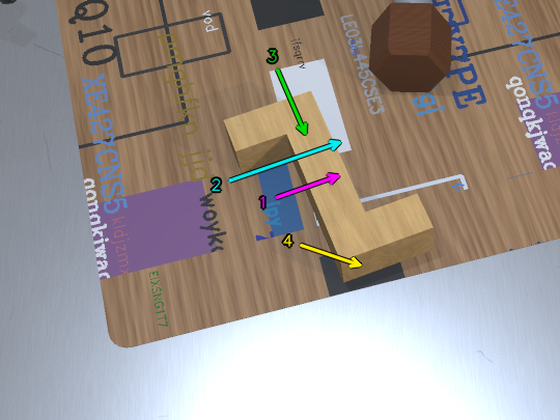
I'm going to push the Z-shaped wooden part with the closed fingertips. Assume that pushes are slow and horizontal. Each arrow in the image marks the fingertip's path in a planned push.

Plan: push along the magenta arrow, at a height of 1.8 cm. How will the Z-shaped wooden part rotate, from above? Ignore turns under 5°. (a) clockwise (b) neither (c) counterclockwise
b
